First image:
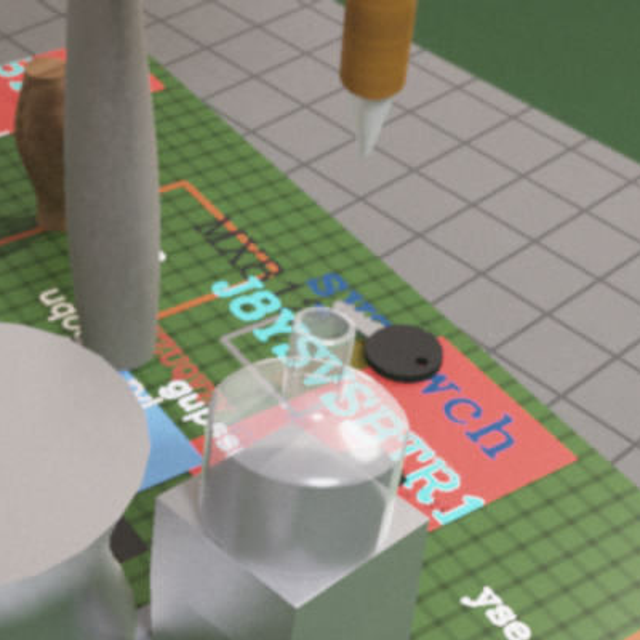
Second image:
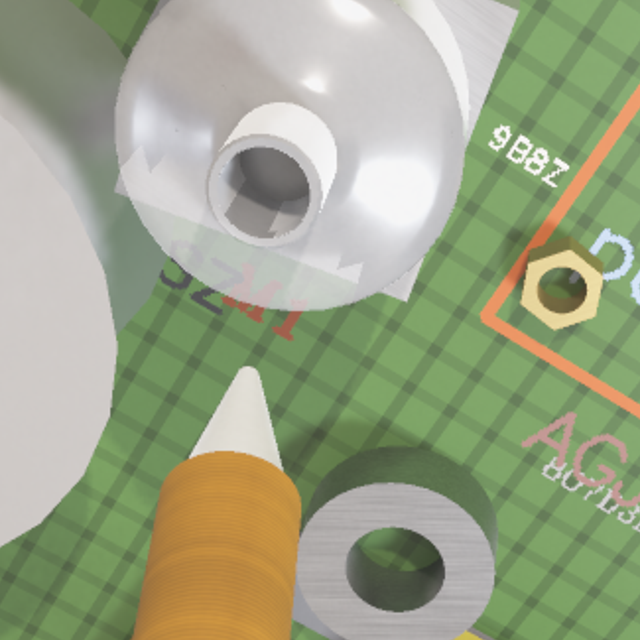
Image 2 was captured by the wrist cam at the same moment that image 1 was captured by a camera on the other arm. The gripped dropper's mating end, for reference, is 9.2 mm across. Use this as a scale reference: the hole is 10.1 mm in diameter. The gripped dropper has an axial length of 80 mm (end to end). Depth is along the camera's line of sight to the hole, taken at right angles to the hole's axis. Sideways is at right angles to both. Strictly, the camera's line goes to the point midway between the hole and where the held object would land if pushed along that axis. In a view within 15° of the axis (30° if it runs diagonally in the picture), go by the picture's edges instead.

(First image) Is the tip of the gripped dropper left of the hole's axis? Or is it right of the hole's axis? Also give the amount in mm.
Right, 2.2 mm
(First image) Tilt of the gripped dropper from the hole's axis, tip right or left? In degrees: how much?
Right, 3°
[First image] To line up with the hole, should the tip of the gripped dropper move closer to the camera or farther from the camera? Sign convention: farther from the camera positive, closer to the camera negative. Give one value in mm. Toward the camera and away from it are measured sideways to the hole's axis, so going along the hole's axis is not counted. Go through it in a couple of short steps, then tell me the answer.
The first image: tip at [364, 152], hole at [324, 324]
The second image: tip at [248, 375], hole at [263, 193]
Let g be the gap along the axis, d the offset away from the first image's camera, and s the offset to the right in the first image
s ≈ 2.2 mm
In the first image it looks 31.0 mm out along the axis: 0.82 g + 0.57 d = 31.0
In the second image it looks 14.4 mm out along the axis: 0.28 g - 0.66 d - 0.7 s = 14.4
Solving: g = 42.2 mm, d = -6.3 mm
Answer: 6.3
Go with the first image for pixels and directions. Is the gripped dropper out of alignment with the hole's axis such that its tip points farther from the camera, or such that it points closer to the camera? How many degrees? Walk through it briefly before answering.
If it were straight, the gripped dropper would be seen about 62° from end-on
It's seen about 46° from end-on
Its rear end leans 62 - 46 = 16° closer to the camera, so its tip points farther from the camera
Answer: Farther, 16°
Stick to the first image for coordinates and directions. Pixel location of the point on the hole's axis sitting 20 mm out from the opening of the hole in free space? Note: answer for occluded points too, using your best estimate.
[338, 238]
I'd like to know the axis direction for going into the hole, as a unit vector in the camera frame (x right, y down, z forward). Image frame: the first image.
[-0.13, 0.75, 0.65]
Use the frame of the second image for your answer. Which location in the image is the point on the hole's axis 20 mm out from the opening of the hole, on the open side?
[236, 243]
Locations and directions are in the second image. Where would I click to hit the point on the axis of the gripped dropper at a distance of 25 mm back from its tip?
[221, 570]
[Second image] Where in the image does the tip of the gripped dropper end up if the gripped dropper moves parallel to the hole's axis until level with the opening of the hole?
[302, 243]
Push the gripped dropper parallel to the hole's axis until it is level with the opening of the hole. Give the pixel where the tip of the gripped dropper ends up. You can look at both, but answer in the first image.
[332, 344]
